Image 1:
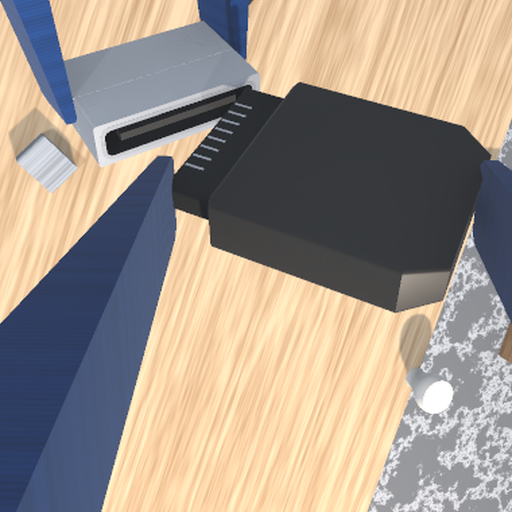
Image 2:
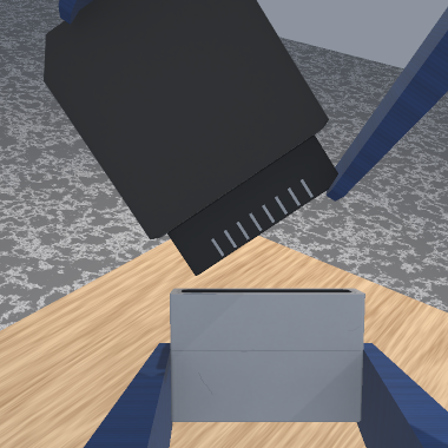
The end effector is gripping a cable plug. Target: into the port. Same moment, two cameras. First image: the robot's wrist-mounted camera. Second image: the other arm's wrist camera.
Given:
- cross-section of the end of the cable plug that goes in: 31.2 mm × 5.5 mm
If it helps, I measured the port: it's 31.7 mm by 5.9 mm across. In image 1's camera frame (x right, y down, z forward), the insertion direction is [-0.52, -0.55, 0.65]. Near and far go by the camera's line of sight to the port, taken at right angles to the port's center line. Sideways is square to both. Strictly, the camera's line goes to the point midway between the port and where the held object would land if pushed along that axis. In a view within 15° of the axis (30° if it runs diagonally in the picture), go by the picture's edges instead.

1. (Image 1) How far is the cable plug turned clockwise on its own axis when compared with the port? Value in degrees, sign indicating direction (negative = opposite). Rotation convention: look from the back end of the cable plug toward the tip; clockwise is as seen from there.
-1

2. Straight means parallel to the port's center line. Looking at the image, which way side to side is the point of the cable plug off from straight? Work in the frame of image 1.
Left

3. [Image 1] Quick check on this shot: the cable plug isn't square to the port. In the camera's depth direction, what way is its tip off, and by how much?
Toward the camera, 17°

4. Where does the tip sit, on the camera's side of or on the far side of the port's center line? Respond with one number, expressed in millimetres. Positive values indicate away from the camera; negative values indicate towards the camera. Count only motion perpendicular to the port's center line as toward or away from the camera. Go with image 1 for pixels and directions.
-2.0
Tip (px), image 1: [209, 143]
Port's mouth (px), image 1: [182, 118]
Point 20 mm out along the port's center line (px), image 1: [232, 178]
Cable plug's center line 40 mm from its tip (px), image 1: [423, 209]
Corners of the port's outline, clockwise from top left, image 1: [103, 133], [252, 82], [252, 106], [107, 157]
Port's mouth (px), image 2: [265, 291]
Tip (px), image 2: [267, 228]
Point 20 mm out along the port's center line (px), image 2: [267, 182]
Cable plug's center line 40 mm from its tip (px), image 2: [142, 33]
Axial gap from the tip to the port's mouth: 11.6 mm
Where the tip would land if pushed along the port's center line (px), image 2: [266, 292]
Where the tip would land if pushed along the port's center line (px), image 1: [181, 109]
